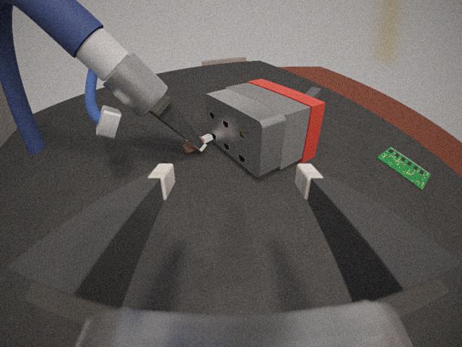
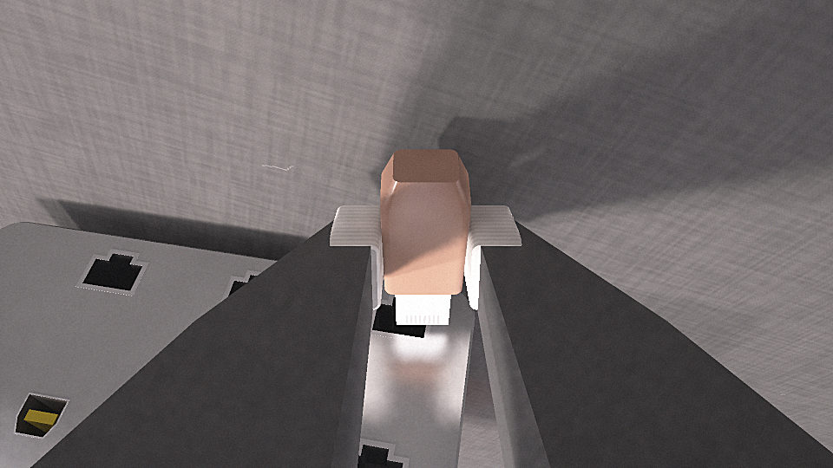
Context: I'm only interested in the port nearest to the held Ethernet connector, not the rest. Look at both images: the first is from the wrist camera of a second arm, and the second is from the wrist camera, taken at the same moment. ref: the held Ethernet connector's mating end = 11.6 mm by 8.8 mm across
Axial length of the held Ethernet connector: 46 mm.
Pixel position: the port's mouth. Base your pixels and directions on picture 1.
(213, 136)

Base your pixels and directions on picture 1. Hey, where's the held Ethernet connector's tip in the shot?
(210, 136)

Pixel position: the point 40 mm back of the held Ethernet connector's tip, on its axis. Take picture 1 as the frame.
(187, 147)

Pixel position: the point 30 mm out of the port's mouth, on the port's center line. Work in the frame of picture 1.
(195, 142)

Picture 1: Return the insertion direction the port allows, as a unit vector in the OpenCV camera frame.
[0.83, -0.38, 0.41]

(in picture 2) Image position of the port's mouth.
(400, 320)

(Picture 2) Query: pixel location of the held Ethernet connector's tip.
(422, 312)

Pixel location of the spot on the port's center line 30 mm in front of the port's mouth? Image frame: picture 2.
(401, 250)

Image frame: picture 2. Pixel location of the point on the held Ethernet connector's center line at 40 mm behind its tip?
(425, 189)

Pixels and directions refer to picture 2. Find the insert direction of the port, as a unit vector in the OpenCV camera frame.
[-0.02, 0.56, 0.83]

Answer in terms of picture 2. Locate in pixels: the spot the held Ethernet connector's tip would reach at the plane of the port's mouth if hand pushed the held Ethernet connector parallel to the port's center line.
(421, 317)

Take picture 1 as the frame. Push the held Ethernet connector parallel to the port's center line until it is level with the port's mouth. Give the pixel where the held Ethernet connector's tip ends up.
(212, 135)

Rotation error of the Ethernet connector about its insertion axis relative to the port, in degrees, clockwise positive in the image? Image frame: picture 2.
-9.4

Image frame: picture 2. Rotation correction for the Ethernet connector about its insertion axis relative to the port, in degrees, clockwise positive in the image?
+9.4

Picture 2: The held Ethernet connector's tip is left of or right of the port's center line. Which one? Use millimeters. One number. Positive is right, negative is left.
5

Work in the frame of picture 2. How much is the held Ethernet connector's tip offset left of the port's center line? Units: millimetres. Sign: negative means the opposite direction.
-5

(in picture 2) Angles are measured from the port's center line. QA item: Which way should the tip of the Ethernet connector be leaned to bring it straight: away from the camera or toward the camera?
The tip should be leaned 5.9° away from the camera.

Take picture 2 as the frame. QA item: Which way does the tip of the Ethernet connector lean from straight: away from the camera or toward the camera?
The tip leans 5.9° toward the camera.

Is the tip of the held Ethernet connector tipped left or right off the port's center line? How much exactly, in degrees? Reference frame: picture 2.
right, 1.3°

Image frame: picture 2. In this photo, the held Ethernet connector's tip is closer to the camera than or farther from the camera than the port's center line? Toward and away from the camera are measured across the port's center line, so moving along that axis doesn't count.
farther

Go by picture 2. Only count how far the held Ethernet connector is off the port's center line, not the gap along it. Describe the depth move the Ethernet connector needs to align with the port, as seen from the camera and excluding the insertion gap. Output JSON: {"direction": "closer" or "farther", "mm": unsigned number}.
{"direction": "closer", "mm": 1}
